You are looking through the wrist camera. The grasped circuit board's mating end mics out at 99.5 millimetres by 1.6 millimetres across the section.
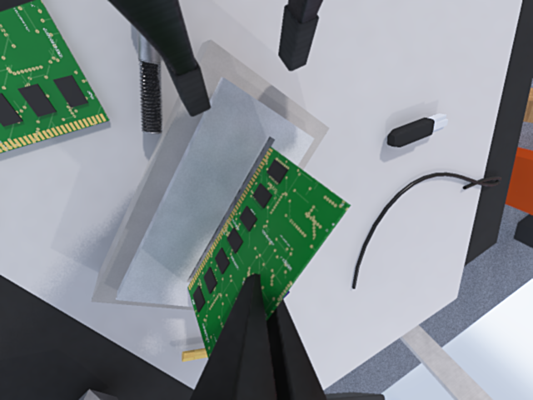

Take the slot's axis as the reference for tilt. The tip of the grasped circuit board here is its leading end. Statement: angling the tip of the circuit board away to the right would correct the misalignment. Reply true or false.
true

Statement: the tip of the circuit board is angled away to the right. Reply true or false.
false

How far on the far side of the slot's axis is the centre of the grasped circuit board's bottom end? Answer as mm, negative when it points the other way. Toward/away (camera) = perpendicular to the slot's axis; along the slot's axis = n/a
2.0

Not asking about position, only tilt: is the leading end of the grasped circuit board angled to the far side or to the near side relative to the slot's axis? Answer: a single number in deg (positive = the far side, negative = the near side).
-6

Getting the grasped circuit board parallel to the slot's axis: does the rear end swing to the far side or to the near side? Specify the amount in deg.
6° to the near side
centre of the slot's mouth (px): (227, 216)
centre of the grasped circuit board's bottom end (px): (226, 223)
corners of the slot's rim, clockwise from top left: (269, 137), (274, 140), (192, 282), (186, 281)
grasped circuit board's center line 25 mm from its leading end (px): (243, 252)
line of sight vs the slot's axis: 34°
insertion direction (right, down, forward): [-0.37, -0.46, 0.81]
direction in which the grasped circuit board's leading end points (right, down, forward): [-0.46, -0.51, 0.73]
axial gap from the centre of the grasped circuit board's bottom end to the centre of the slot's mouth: 2.7 mm
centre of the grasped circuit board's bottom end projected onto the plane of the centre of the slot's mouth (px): (225, 220)
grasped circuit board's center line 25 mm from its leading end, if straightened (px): (238, 250)
